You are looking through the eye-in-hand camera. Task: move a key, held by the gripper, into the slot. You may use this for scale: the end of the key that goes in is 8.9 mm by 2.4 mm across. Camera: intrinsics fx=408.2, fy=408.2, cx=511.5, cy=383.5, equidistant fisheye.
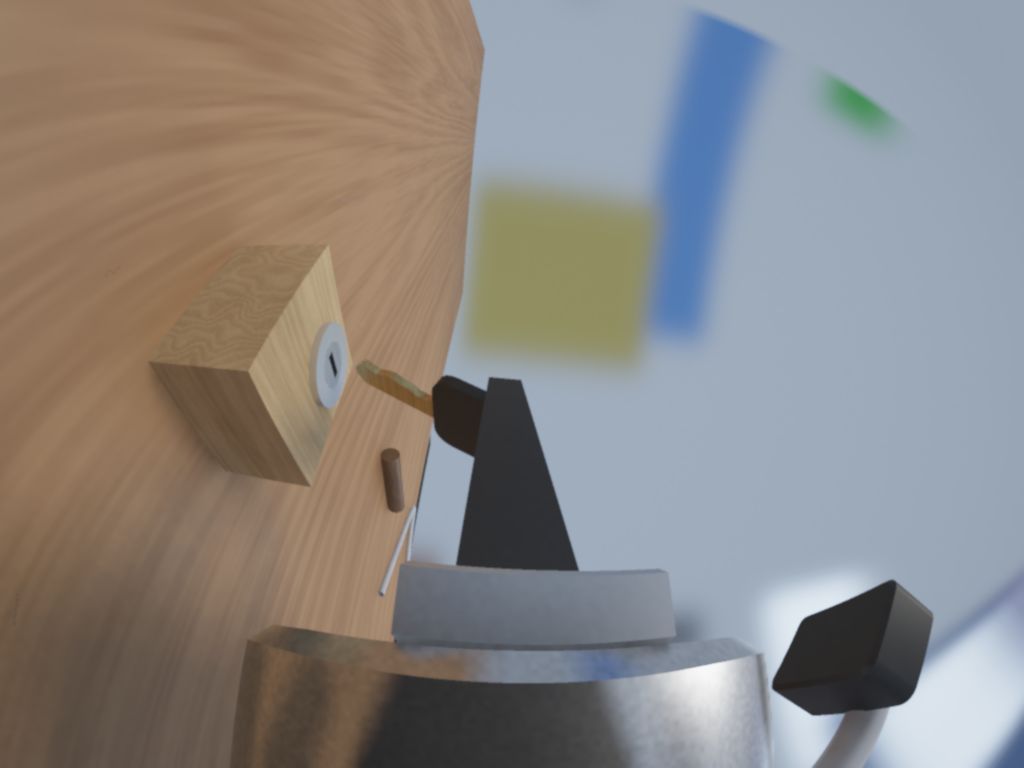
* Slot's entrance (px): [333, 365]
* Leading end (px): [358, 366]
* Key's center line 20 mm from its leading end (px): [409, 392]
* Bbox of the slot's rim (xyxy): [328, 351, 337, 378]
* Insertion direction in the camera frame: [-0.99, -0.09, -0.07]
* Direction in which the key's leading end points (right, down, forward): [-0.89, -0.40, 0.22]
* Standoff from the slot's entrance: 8.1 mm
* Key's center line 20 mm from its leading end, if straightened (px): [421, 372]
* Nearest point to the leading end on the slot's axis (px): [357, 367]
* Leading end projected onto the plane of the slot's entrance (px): [335, 364]
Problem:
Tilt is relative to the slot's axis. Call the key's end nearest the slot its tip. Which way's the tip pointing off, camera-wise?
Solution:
Away from the camera.
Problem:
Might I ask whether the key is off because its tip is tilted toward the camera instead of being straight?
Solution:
No
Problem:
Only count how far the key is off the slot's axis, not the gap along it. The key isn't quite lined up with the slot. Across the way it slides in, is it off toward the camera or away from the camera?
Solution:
away
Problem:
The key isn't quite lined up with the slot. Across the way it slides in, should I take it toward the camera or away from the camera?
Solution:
toward
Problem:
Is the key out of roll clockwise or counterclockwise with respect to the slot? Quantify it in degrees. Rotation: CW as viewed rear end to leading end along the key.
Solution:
0 deg
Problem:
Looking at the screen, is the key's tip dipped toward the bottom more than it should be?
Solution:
No
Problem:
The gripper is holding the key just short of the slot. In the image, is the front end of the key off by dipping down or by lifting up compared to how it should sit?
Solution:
up
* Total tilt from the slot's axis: 26 deg
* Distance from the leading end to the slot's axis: 1.5 mm
